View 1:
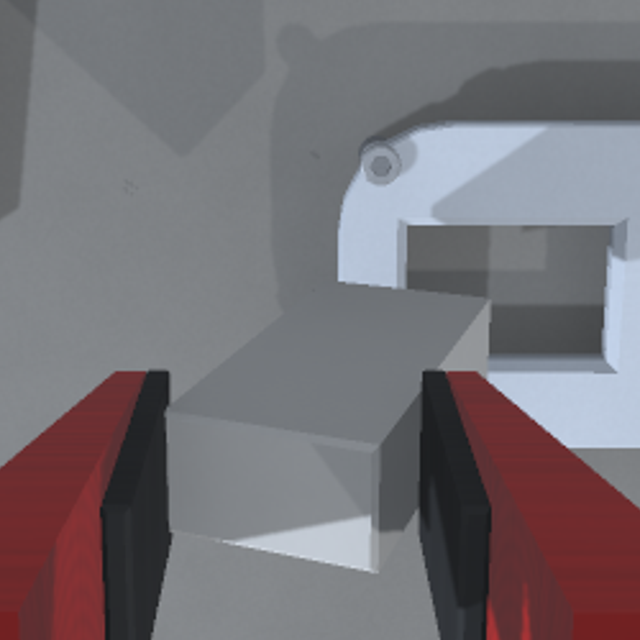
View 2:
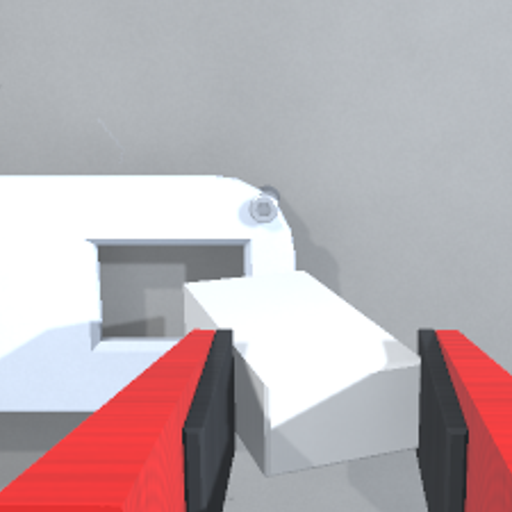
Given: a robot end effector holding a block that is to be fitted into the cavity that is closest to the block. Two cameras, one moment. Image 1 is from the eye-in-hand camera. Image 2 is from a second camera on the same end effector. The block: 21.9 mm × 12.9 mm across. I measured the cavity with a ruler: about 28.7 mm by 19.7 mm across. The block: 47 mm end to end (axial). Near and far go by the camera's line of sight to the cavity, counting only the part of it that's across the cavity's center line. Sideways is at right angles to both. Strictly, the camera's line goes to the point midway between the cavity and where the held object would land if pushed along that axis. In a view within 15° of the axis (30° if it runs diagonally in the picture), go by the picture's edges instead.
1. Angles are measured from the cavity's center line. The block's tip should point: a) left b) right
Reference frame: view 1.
a
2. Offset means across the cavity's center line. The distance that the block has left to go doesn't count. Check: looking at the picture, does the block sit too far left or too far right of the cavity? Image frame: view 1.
Too far left
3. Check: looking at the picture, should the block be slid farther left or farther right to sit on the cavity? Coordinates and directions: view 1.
Farther right
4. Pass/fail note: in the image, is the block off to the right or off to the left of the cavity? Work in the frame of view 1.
Off to the left
